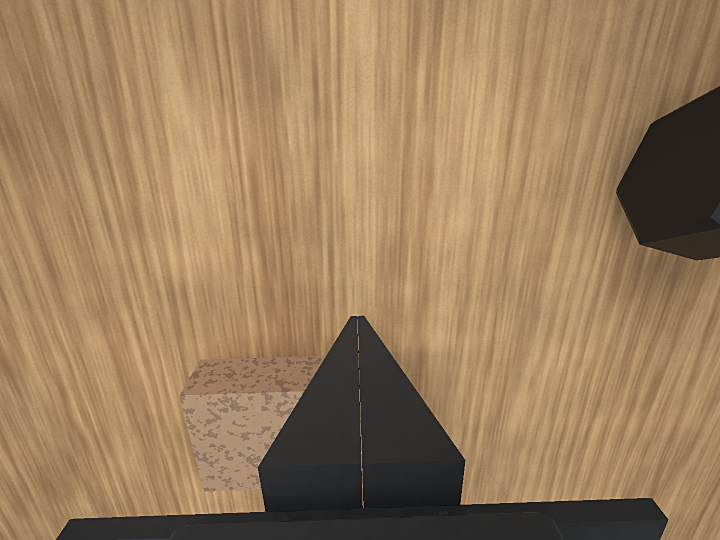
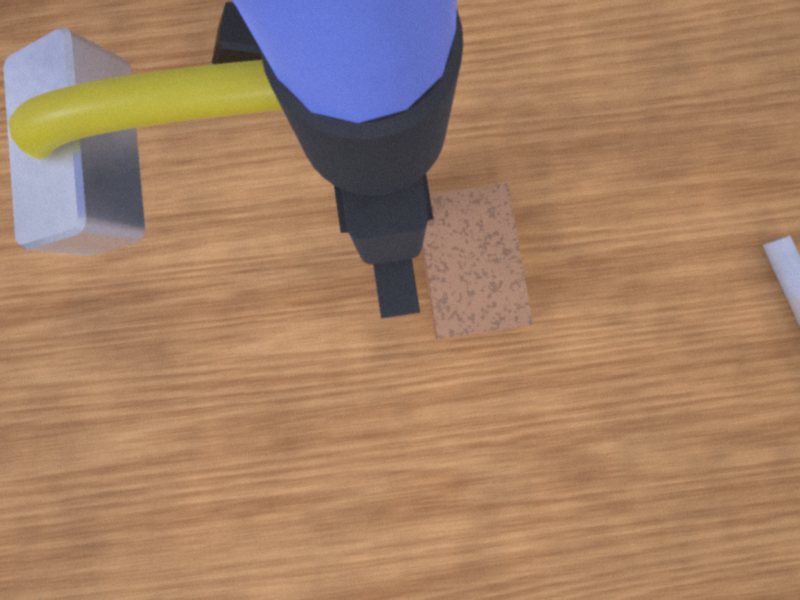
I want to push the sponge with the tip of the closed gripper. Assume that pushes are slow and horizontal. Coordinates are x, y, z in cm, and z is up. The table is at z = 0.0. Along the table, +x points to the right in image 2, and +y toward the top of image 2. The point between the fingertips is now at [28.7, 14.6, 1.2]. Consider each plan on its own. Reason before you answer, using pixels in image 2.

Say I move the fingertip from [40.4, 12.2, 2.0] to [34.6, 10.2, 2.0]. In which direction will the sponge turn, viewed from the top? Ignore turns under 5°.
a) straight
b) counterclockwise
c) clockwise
Center of mass: [470, 263]
Path: [560, 259] to [473, 289]
Looking along the push, its line passes 1.8 cm left of the center of mass.
Pushing on the left turns it clockwise.
Answer: c

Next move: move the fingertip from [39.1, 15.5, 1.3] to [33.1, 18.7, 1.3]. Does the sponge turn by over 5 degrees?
Center of mass: [470, 263]
Path: [535, 213] to [448, 169]
Looking along the push, its line passes 5.2 cm right of the center of mass.
Pushing on the right turns it counterclockwise.
Answer: Yes.
